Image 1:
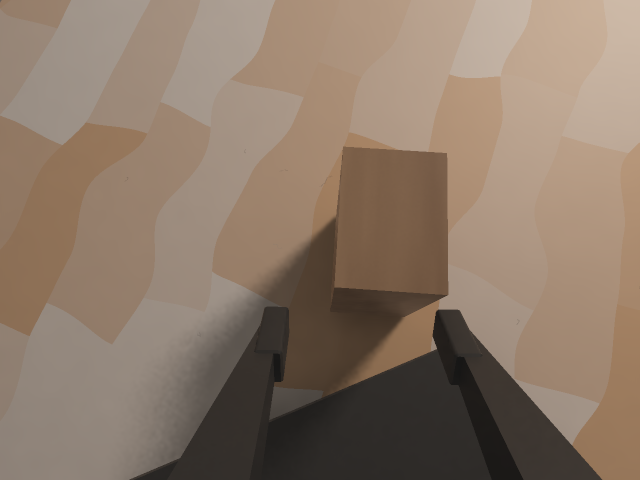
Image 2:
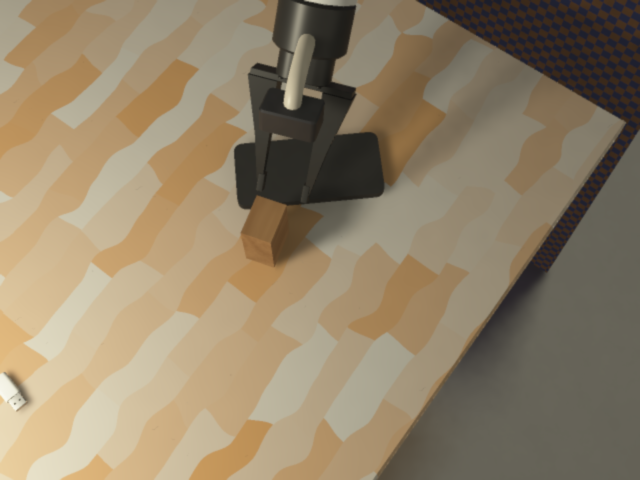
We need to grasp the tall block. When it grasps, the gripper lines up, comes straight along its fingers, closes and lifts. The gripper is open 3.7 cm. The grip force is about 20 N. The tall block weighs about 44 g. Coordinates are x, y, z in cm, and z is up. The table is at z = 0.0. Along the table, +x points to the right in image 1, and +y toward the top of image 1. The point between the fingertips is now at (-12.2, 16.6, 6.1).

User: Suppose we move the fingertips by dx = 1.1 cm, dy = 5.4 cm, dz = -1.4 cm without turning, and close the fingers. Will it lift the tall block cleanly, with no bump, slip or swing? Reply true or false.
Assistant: true
